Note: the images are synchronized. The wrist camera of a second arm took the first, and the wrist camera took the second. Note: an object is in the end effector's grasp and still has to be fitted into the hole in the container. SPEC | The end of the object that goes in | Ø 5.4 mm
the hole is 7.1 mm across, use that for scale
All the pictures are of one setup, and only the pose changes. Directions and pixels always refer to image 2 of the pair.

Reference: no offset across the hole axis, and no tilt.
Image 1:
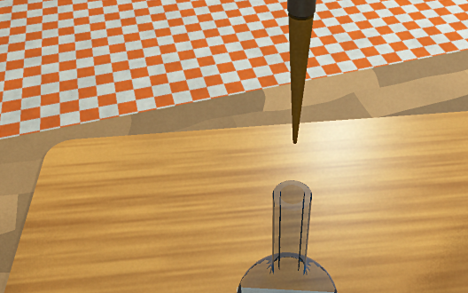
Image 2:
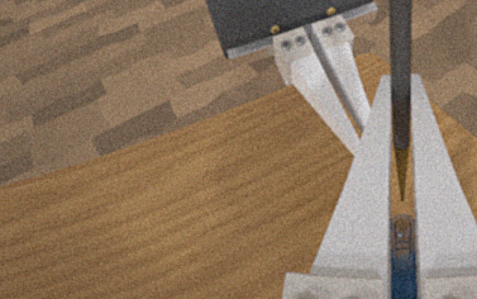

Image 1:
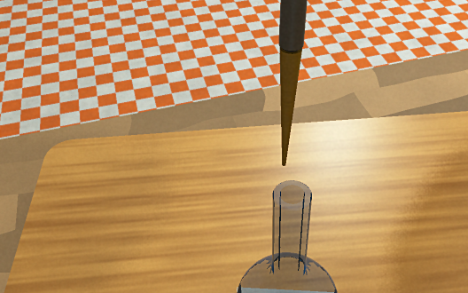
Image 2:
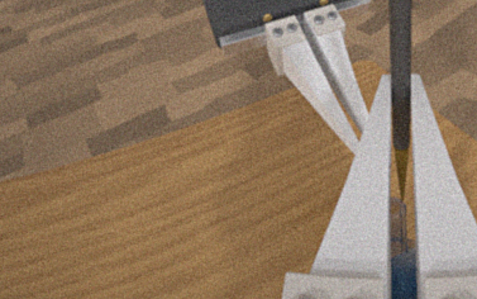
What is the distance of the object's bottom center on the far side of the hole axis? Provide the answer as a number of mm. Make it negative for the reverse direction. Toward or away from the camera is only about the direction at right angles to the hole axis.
-2.3

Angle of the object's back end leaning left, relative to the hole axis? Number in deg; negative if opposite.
-1

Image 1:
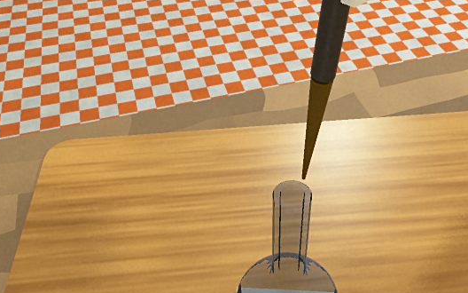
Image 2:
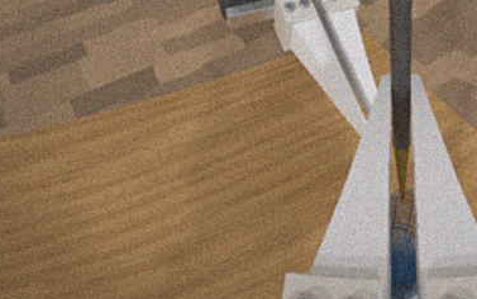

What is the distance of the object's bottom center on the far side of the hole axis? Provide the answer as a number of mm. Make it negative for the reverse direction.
-3.8

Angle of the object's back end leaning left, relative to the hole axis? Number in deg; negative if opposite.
5
